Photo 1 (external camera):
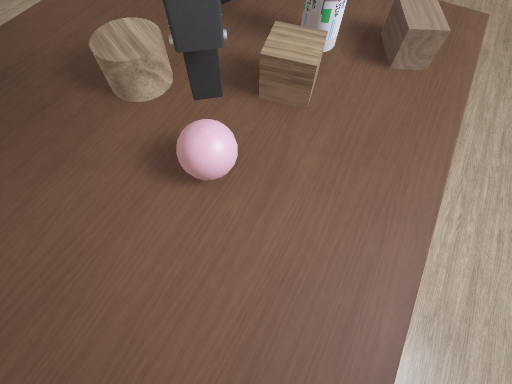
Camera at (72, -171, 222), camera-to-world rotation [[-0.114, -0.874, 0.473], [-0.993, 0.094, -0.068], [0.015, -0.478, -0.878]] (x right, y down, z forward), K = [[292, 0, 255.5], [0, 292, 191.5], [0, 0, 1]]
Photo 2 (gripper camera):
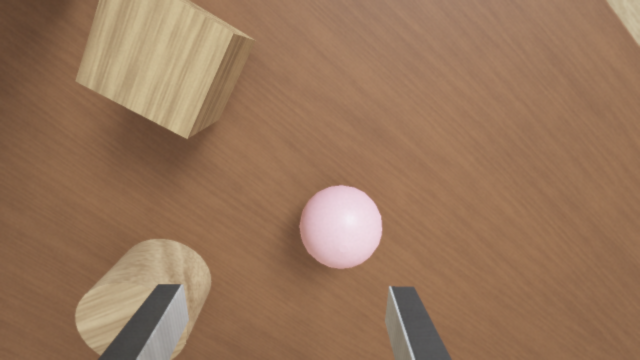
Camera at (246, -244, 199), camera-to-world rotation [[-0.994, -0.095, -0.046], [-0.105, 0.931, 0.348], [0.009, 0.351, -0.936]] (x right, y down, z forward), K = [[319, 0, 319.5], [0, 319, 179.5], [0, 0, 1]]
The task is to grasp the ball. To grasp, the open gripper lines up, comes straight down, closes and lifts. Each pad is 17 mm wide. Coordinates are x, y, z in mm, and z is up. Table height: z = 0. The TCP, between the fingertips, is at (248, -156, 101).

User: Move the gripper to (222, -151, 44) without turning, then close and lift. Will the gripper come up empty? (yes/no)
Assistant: yes

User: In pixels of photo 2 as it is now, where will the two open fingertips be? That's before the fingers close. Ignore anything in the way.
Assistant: (273, 239) and (410, 241)
